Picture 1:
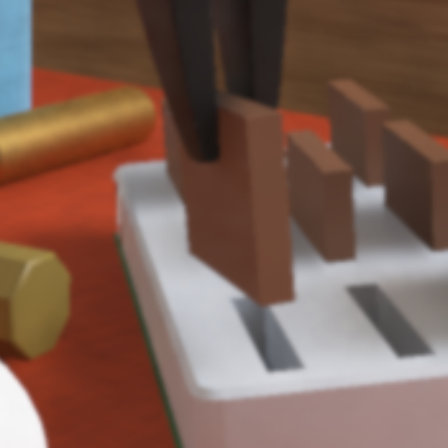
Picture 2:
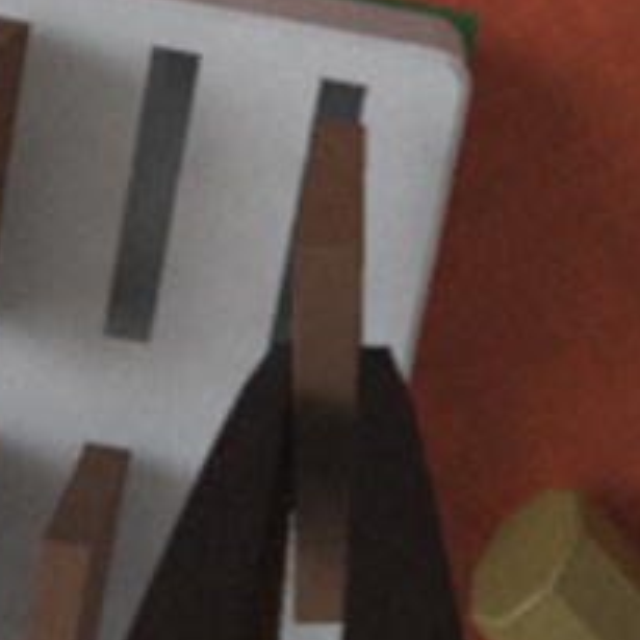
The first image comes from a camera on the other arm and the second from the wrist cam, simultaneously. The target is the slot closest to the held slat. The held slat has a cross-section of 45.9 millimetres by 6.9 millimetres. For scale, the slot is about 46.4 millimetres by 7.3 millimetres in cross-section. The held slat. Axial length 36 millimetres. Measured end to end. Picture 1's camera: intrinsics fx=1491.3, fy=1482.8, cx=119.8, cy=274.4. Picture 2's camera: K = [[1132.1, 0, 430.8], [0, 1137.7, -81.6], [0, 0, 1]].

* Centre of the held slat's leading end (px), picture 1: (238, 276)
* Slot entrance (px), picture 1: (265, 331)
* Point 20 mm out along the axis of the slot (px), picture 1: (259, 237)
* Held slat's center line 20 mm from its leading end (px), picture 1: (230, 179)
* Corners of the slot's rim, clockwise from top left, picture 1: (230, 298), (263, 294), (305, 368), (267, 373)
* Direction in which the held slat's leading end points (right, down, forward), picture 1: [0.10, 0.96, 0.26]
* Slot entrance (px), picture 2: (315, 227)
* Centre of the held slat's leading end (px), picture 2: (339, 278)
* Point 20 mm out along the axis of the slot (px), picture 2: (305, 291)
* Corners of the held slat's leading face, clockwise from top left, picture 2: (316, 122), (366, 123), (361, 425), (314, 425)
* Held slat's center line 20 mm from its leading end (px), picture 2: (332, 359)
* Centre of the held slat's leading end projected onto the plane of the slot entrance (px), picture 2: (343, 241)
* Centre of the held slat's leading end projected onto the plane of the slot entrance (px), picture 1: (242, 331)
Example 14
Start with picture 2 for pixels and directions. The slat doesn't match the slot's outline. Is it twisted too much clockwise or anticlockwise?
anticlockwise
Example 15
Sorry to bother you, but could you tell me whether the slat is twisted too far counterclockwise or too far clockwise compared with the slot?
Counterclockwise
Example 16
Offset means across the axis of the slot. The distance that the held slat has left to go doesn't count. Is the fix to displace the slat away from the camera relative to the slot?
No
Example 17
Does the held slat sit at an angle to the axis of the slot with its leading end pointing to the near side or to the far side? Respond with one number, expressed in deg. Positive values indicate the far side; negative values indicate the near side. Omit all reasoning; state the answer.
-2
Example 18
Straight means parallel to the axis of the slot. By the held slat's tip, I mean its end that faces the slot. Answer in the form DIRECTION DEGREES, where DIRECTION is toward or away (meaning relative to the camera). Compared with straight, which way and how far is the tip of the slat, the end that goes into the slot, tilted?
toward 2
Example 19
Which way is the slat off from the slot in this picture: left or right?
right
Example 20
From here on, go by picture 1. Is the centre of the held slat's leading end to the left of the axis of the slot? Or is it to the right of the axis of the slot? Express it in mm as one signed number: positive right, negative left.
-5
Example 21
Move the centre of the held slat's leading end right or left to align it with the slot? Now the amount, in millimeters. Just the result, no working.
5 mm right
